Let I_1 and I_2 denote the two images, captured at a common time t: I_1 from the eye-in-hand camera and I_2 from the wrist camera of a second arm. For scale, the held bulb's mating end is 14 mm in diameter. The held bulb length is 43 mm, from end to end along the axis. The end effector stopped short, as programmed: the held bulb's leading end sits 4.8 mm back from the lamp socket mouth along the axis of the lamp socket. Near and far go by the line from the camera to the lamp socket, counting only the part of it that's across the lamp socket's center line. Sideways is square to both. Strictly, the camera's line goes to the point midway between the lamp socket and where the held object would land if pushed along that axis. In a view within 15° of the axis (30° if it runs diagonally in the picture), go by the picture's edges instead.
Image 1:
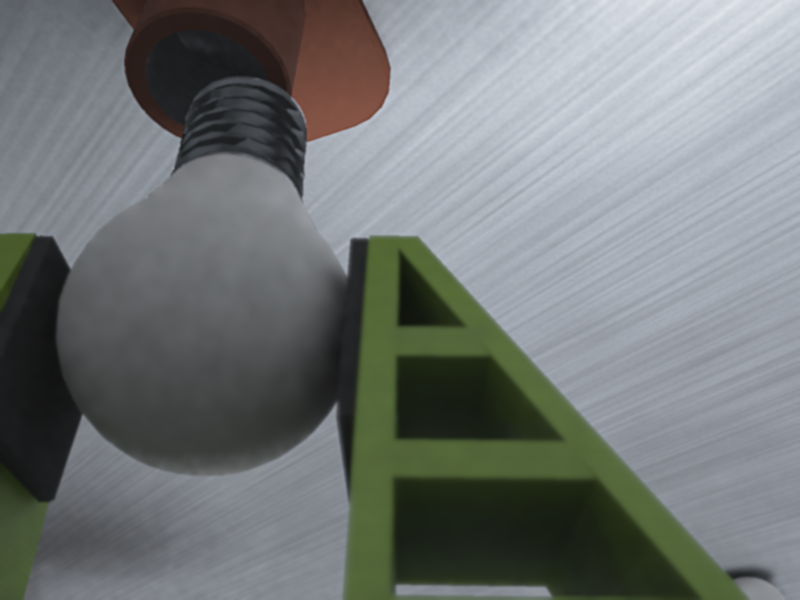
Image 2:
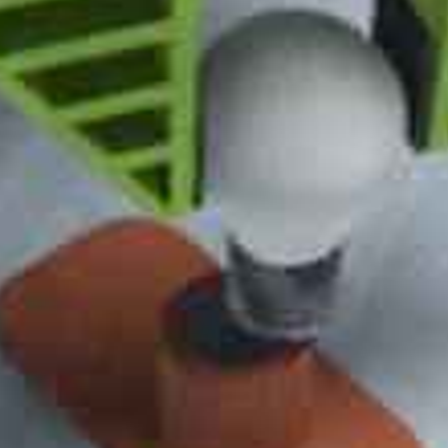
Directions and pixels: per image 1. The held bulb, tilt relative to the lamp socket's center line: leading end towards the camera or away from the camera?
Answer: Away
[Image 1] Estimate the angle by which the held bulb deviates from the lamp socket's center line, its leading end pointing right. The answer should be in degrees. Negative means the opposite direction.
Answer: -2.0
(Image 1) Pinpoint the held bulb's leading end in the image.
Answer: (248, 124)
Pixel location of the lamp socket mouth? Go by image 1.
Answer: (208, 86)
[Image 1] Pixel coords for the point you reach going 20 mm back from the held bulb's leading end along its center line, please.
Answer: (227, 249)
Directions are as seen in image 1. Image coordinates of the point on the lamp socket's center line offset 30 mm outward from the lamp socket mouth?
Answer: (149, 278)
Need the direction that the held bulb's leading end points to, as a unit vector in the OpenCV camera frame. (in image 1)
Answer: [-0.03, -0.77, 0.64]
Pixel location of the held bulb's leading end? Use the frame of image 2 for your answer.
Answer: (281, 299)
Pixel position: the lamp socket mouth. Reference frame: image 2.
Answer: (236, 324)
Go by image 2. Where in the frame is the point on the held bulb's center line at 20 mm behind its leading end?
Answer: (288, 183)
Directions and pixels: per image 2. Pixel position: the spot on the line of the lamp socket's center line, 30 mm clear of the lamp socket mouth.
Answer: (234, 153)
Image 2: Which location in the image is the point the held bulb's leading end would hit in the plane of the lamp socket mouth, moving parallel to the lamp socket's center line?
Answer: (281, 325)
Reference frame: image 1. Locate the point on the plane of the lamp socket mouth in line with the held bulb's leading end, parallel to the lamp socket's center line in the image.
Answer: (254, 100)
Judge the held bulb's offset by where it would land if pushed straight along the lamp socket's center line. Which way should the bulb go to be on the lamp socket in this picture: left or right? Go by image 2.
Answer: left
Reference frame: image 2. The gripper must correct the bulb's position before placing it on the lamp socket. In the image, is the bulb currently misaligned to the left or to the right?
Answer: To the right
